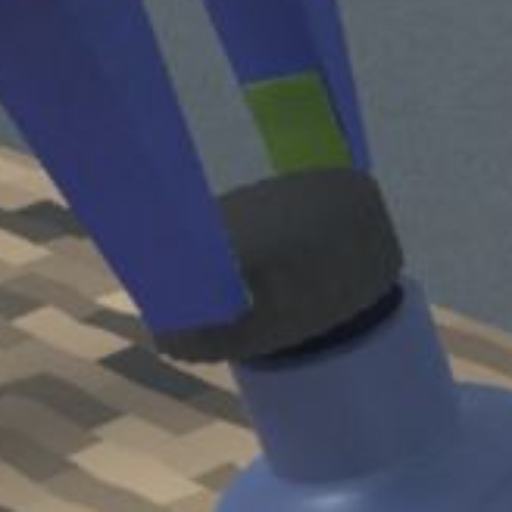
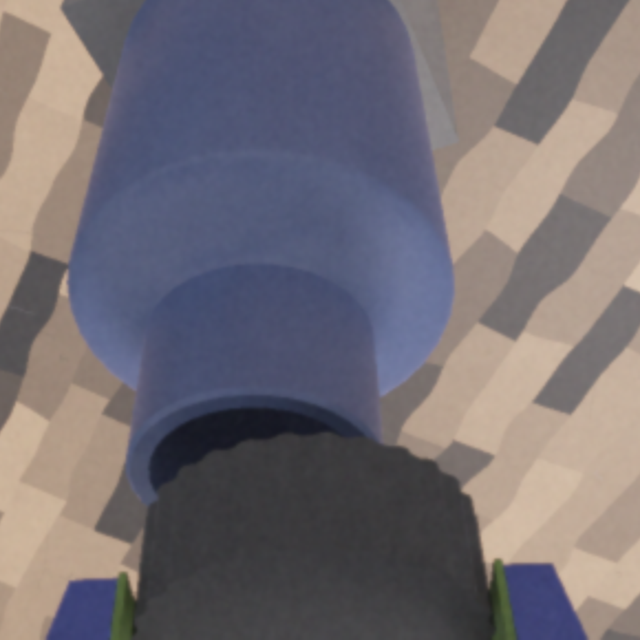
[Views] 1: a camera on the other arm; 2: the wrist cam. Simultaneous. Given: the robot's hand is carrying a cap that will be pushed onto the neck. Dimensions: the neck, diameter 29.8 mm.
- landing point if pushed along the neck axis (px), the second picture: (310, 482)
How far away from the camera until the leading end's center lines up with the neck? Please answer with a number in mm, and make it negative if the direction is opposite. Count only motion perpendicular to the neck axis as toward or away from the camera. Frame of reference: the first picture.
4
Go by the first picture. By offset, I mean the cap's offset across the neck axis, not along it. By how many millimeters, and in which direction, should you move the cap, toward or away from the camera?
4 mm away from the camera
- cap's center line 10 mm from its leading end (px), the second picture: (313, 625)
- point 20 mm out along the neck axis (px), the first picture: (277, 192)
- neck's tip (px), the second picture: (255, 475)
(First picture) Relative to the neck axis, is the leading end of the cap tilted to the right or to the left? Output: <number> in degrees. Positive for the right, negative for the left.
1
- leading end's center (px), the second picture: (310, 533)
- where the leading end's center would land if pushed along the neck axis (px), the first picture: (295, 339)
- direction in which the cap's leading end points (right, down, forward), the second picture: [-0.01, -0.60, 0.80]
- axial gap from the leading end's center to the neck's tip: 6 mm
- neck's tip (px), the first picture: (323, 317)
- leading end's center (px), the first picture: (281, 299)
